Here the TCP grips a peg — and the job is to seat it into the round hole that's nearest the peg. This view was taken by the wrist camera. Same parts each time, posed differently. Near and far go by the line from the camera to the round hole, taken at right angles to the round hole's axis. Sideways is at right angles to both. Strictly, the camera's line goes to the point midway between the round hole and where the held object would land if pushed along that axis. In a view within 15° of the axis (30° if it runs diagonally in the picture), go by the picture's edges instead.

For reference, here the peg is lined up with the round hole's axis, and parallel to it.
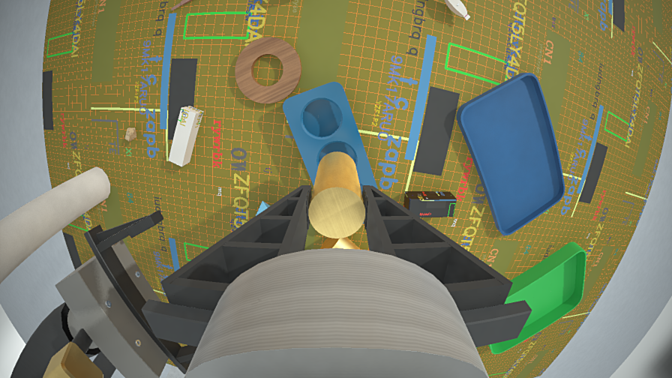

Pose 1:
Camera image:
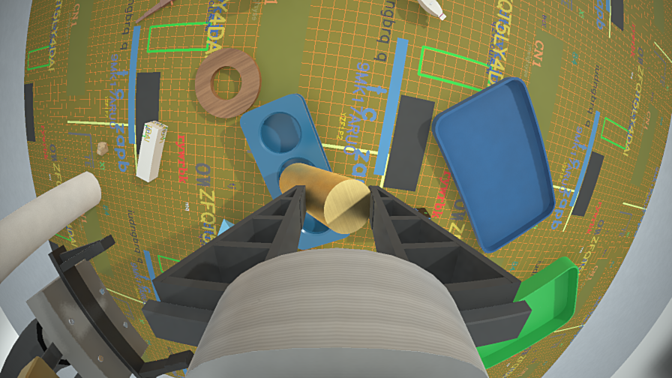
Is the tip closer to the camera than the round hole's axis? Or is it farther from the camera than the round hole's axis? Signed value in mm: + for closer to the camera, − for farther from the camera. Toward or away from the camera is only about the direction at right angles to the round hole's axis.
3
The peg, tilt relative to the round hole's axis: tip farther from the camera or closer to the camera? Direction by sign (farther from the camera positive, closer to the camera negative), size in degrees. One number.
19
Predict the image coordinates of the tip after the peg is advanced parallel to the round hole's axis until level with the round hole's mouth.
(300, 175)

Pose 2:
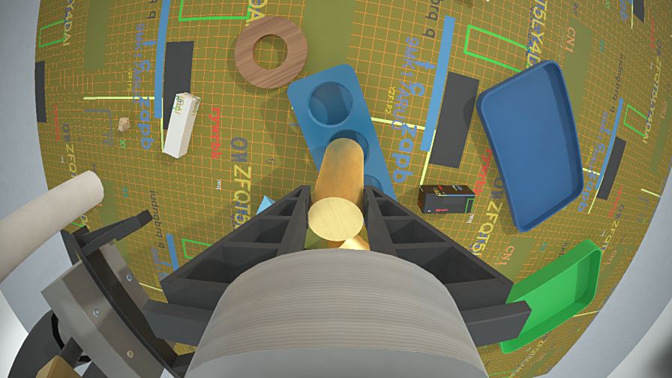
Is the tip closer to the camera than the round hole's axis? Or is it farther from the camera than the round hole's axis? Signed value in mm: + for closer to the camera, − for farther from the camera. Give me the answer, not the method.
-1
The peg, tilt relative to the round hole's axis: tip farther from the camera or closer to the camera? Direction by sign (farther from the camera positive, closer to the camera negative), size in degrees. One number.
-9
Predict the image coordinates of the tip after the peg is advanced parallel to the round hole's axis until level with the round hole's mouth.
(344, 152)

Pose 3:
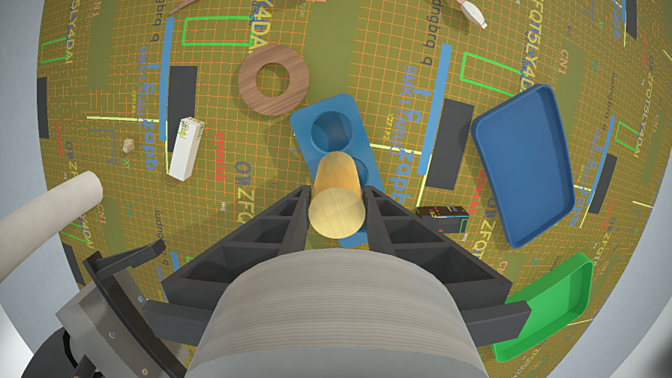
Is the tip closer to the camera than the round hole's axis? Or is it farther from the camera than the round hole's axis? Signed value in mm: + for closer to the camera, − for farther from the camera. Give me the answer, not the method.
11
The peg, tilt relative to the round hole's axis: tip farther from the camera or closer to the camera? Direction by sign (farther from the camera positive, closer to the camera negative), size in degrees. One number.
0
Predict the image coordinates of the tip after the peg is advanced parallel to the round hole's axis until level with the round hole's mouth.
(337, 165)

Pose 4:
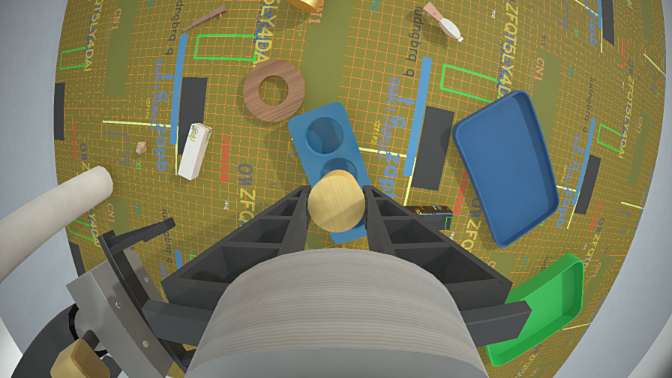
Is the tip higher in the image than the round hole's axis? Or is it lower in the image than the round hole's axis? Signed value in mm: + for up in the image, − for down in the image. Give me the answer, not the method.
0
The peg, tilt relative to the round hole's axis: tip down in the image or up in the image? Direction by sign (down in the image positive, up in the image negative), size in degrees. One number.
10
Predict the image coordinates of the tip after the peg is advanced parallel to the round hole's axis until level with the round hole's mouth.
(338, 176)

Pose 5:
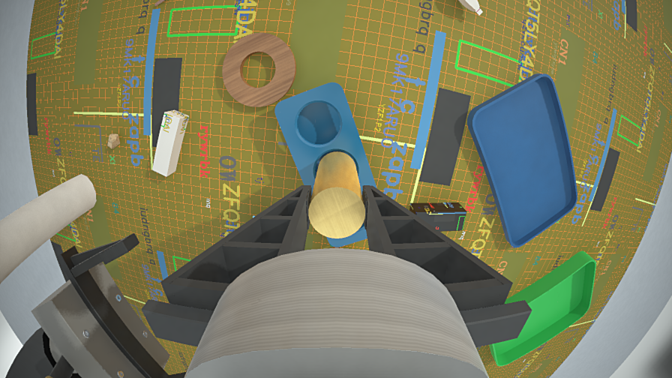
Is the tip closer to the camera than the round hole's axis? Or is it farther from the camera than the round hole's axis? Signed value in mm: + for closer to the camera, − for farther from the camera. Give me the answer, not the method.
1
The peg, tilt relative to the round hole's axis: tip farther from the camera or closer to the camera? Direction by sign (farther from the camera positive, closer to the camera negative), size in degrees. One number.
0
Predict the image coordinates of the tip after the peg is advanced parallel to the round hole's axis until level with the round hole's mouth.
(337, 170)

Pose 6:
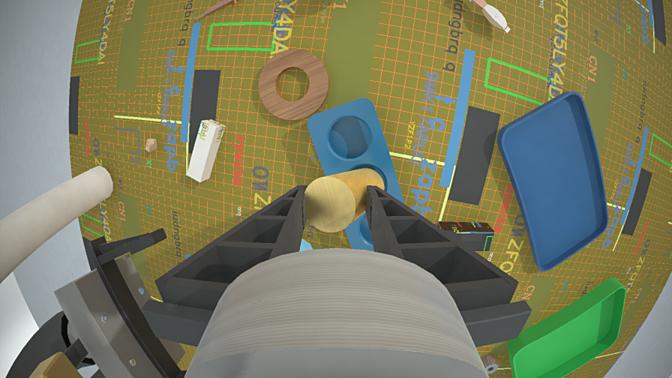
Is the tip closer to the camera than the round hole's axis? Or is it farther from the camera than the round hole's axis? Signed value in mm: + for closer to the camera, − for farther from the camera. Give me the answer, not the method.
0
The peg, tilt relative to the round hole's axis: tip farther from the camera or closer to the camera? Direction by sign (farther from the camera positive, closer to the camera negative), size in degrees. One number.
7
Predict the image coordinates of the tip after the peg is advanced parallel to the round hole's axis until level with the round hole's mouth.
(365, 185)

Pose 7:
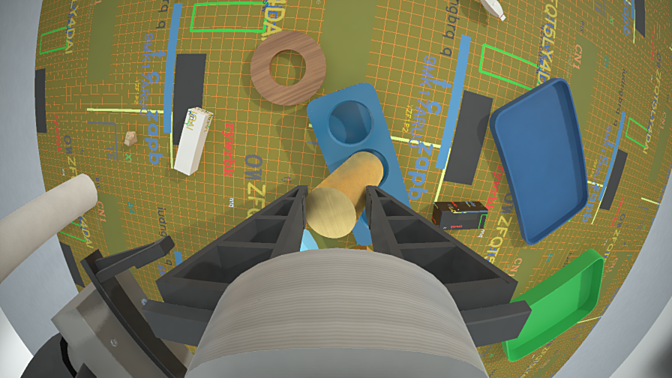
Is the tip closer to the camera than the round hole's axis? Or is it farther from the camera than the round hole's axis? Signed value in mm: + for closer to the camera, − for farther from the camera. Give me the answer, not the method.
2
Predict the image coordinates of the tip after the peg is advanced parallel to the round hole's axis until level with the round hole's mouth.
(363, 168)
